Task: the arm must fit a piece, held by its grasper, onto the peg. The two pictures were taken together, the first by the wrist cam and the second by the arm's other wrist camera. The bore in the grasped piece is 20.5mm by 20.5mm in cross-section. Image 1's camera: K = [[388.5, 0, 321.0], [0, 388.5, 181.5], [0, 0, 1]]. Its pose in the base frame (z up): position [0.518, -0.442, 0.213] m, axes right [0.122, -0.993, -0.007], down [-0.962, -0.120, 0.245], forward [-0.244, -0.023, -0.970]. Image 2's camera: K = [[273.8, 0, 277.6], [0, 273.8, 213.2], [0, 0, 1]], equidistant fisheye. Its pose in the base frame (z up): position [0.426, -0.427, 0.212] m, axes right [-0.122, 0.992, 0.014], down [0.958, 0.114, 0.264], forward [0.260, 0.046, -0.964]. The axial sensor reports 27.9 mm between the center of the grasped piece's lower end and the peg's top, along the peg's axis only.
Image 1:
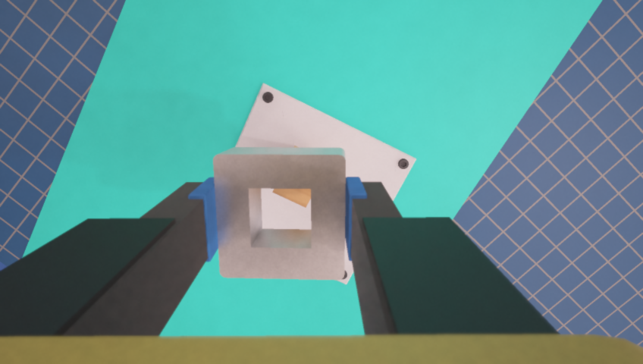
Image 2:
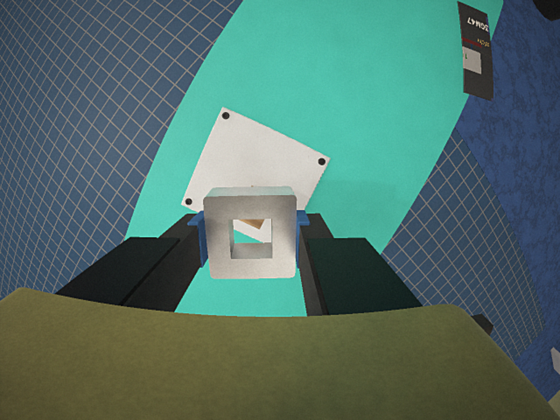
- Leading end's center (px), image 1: x=288, y=203
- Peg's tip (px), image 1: x=297, y=184
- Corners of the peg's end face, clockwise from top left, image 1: x=287, y=159, x=322, y=175, x=305, y=207, x=272, y=192
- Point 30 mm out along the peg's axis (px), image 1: x=291, y=203
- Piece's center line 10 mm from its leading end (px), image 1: x=284, y=210
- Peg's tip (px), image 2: x=253, y=212
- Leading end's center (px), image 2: x=252, y=225
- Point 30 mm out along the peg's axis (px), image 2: x=249, y=227
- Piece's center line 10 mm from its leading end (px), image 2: x=251, y=232
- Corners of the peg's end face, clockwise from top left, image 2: x=246, y=195, x=270, y=206, x=259, y=229, x=236, y=218
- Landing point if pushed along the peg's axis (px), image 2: x=255, y=212
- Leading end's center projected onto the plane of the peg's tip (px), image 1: x=293, y=185

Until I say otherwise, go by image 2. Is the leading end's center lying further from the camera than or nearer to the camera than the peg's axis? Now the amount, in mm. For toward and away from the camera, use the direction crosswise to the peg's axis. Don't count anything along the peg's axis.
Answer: 0.9 mm nearer

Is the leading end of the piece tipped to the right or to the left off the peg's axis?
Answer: Left

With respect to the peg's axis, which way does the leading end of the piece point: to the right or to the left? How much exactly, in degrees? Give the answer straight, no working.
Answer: 3° left

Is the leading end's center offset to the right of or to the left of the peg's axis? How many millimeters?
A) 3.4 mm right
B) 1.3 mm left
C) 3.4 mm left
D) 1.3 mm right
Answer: D

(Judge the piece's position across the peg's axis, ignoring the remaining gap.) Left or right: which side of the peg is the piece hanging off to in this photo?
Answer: right

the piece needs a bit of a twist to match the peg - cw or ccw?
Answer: cw

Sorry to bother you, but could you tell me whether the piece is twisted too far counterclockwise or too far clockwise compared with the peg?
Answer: Counterclockwise

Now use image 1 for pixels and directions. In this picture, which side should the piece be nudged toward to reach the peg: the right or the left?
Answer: It should be nudged toward the right.

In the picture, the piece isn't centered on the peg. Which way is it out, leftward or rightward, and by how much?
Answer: Leftward, 1.3 mm
